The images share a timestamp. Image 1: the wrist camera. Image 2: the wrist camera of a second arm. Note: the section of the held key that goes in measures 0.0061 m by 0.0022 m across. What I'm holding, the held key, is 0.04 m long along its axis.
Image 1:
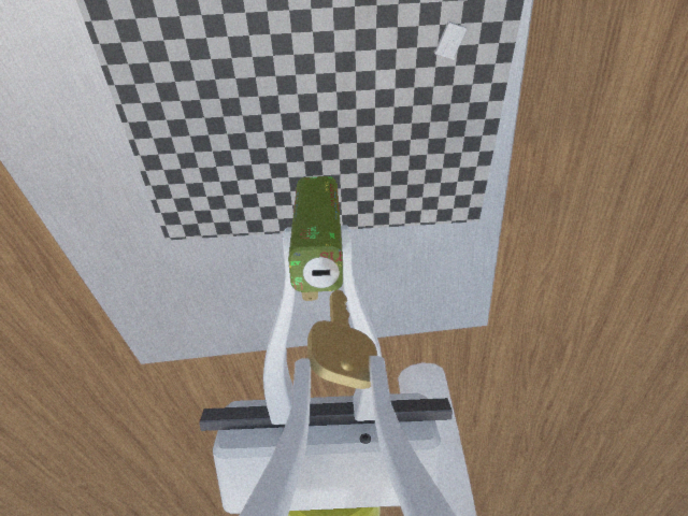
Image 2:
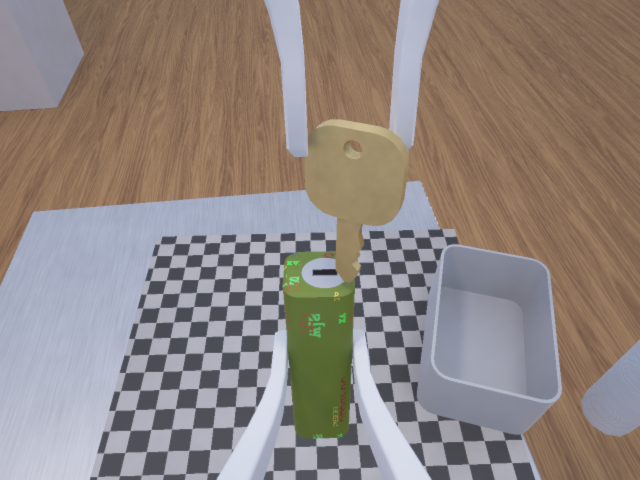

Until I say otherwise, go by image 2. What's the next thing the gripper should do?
Turn the held key 25.2° counterclockwise, as seen from its tail end. Move the held key 6 mm left and 6 mm away from the camera. Then slide it straight in.
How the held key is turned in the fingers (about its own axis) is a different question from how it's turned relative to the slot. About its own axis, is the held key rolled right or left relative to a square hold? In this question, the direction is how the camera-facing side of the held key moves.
left
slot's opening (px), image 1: x=321, y=272
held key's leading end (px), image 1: x=338, y=292
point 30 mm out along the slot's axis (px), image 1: x=321, y=329
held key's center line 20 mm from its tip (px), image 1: x=341, y=331
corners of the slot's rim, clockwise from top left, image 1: x=311, y=270, x=330, y=269, x=330, y=275, x=312, y=276
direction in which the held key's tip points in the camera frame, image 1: [-0.05, -0.53, 0.85]
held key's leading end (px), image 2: x=348, y=279
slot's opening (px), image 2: x=324, y=272
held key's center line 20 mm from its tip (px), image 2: x=352, y=212
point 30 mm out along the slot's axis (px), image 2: x=323, y=169
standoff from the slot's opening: 3 mm
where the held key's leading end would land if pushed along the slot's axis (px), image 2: x=348, y=288
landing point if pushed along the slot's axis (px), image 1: x=338, y=287
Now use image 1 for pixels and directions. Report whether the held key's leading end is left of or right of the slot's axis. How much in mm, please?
6 mm right
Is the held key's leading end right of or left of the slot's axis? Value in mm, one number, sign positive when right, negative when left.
+6
